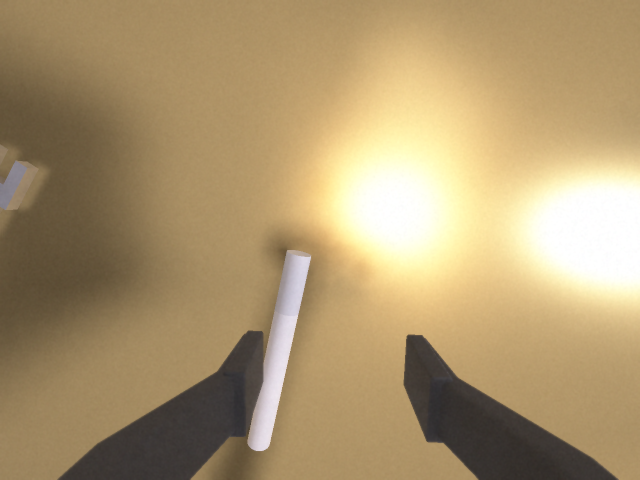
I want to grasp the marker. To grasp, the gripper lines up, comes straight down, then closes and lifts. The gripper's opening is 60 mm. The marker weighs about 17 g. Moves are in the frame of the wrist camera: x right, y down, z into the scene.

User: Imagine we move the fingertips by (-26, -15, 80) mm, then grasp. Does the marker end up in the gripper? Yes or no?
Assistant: Yes

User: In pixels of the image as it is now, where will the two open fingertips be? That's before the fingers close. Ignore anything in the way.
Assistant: (246, 292) and (335, 294)

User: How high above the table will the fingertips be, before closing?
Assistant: 5 mm

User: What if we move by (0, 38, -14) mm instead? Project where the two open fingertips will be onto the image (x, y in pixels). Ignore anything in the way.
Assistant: (257, 469) and (414, 474)

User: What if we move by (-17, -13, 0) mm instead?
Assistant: (223, 326) and (364, 330)
